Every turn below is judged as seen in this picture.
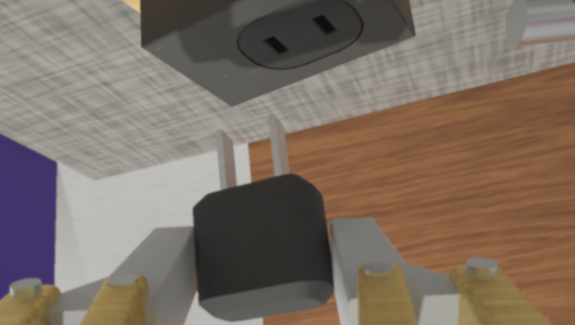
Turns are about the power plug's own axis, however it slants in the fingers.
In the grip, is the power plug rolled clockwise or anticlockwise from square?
anticlockwise
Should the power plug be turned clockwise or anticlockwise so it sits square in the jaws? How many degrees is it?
clockwise, 17.3°
